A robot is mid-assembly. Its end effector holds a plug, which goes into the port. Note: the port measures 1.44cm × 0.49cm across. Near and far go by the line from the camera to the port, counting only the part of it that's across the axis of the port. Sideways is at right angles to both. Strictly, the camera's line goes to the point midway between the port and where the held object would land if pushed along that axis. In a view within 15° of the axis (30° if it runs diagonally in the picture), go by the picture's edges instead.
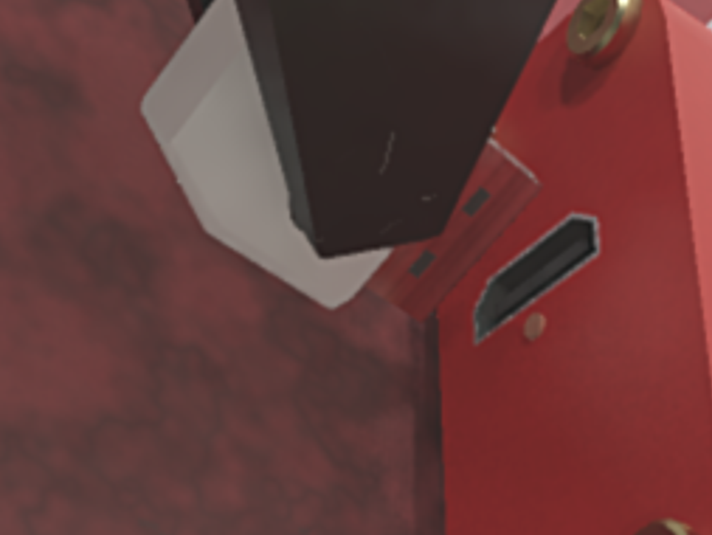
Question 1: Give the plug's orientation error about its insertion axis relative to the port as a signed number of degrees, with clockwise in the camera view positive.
-27°
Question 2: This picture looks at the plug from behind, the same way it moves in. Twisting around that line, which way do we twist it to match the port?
Clockwise.
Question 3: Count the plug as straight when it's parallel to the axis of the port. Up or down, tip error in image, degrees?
Down 8°
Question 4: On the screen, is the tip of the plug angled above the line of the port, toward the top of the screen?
No
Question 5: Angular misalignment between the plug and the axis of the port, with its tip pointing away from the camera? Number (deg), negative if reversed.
+9
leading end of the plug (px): [471, 243]
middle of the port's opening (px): [532, 274]
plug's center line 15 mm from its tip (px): [342, 146]
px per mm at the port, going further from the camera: 6.8
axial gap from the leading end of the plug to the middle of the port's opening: 6.6 mm
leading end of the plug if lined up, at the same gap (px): [471, 243]
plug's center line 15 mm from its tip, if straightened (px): [315, 165]
